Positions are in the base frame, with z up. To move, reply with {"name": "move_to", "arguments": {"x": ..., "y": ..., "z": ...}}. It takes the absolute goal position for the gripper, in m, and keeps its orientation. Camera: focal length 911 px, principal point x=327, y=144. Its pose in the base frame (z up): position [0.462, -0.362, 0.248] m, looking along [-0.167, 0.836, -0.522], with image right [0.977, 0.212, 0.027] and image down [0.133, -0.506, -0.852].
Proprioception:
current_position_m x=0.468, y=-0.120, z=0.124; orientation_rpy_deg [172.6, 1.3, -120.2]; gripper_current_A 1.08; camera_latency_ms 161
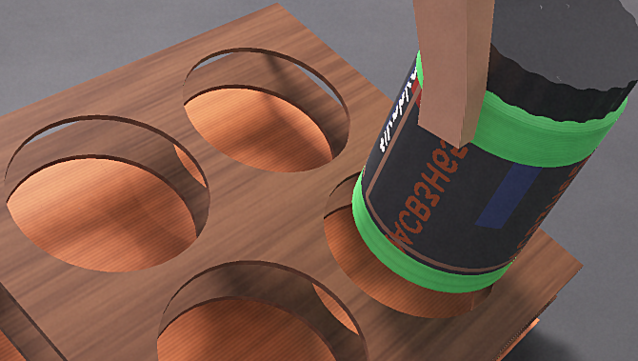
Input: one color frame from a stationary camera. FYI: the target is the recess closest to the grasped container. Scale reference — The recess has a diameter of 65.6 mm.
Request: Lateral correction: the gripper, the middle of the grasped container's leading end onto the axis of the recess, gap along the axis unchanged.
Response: {"name": "move_to", "arguments": {"x": 0.465, "y": -0.119, "z": 0.125}}
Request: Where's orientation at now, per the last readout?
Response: [172.6, 1.3, -120.2]
